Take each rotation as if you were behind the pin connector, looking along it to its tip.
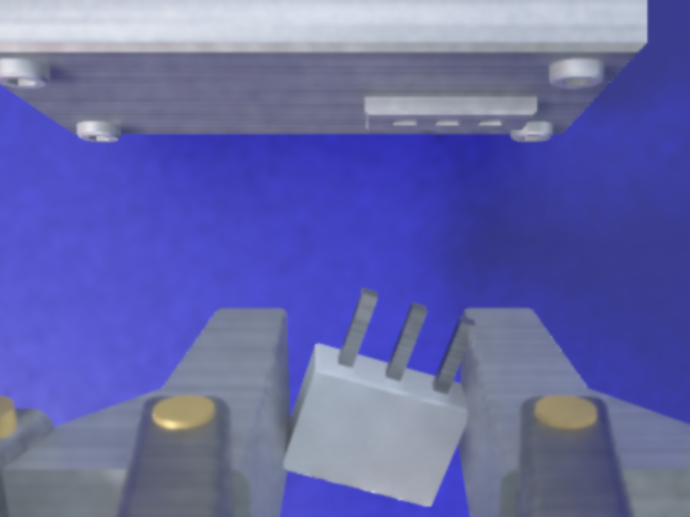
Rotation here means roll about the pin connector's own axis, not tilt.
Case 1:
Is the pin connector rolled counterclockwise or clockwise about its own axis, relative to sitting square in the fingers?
Clockwise

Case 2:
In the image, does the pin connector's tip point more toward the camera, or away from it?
Toward
